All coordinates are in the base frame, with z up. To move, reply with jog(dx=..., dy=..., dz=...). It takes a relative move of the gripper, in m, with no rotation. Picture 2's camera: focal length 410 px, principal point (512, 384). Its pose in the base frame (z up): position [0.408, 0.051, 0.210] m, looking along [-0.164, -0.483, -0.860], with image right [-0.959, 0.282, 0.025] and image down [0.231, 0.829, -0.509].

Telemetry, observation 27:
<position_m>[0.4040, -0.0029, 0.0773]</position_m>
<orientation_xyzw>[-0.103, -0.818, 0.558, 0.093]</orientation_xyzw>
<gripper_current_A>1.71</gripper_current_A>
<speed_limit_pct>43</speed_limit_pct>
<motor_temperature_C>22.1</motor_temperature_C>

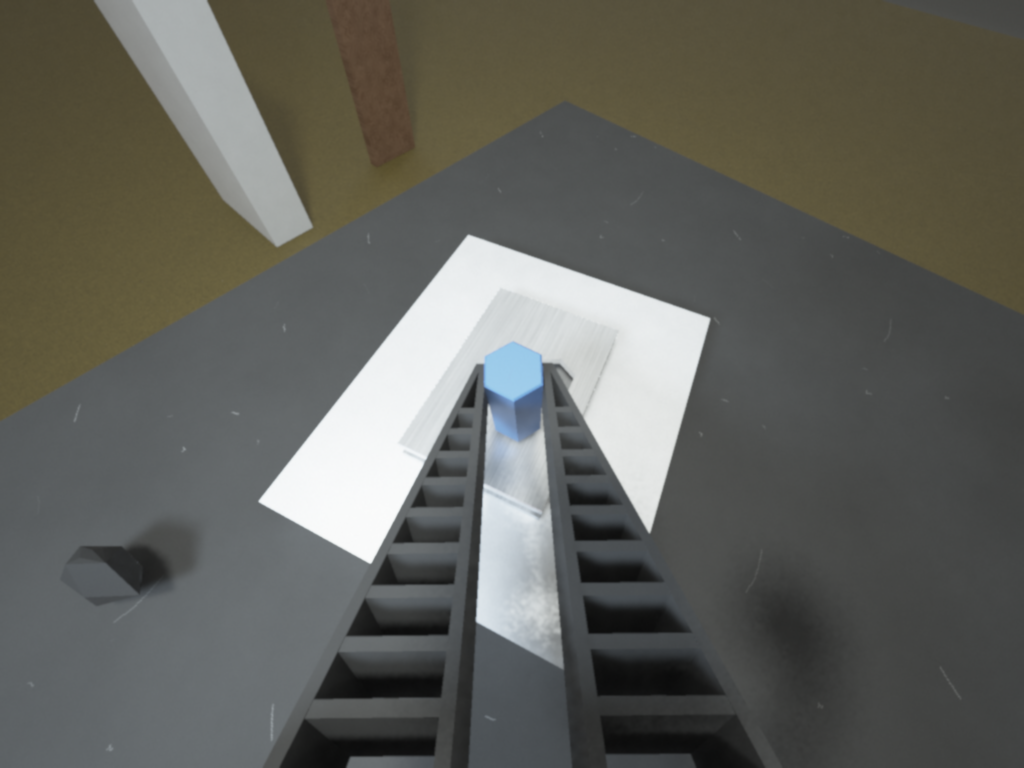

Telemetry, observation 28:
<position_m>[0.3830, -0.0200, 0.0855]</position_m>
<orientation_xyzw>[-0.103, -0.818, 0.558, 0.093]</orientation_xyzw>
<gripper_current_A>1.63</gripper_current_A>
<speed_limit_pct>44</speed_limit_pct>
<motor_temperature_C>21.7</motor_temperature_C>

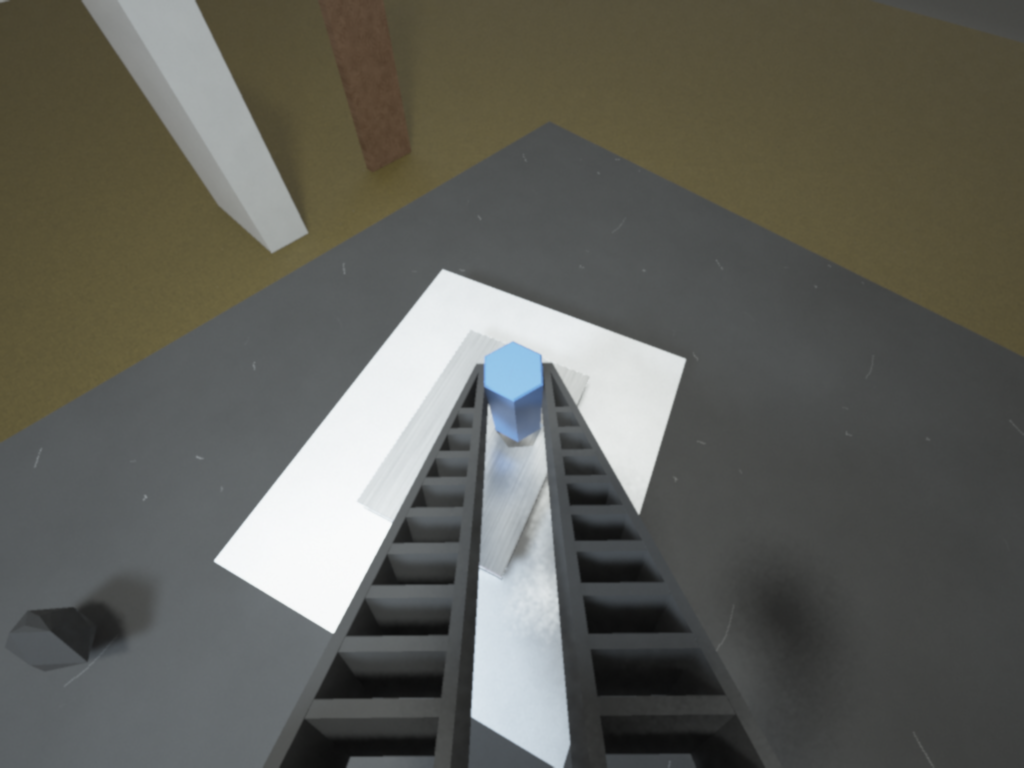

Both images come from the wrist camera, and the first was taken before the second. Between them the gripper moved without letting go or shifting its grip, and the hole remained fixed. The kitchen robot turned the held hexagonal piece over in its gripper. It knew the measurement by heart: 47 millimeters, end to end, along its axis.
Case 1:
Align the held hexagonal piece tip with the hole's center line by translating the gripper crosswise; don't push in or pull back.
jog(dx=-0.0014, dy=-0.0012, dz=0.0000)
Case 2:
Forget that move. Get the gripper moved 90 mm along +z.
jog(dx=0.0000, dy=0.0000, dz=0.0900)
